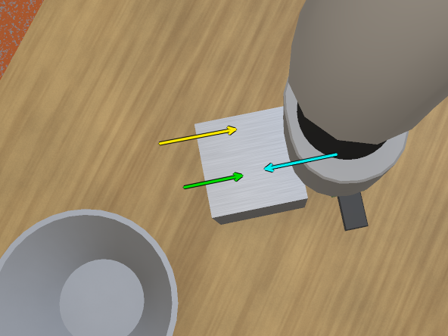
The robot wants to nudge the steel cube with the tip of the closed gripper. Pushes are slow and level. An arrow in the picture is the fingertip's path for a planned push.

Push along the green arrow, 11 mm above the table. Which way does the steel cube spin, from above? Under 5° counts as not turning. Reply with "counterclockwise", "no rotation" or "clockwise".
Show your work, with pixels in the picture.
The push goes from (184, 187) to (241, 175).
In the picture, it goes mostly right.
The center of mass is at (252, 168). Projected to the push's height, it's at (253, 172).
The push's line passes through the center of mass.
Pushing right, through the center of mass, slides it with almost no turn.
Answer: no rotation
